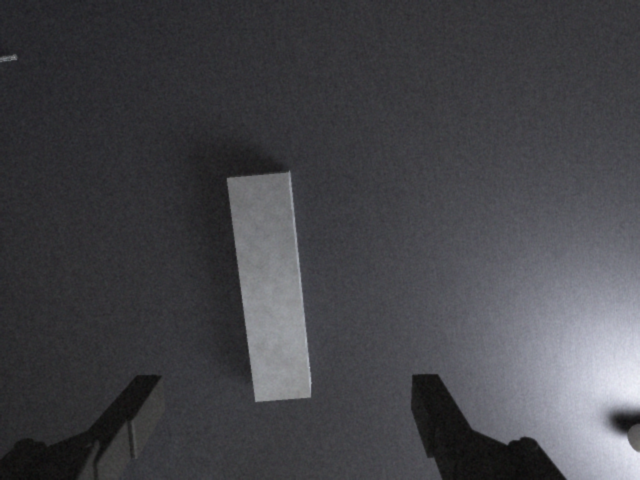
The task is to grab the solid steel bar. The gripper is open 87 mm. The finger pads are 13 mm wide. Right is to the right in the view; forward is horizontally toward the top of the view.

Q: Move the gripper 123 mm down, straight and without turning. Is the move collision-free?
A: Yes.

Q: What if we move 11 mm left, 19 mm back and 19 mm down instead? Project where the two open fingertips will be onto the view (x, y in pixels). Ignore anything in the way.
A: [155, 410] and [373, 409]

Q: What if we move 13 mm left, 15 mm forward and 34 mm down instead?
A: [156, 317] and [366, 316]

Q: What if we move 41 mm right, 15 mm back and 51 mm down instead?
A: [289, 363] and [477, 363]

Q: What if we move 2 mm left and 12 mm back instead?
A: [161, 421] and [404, 421]
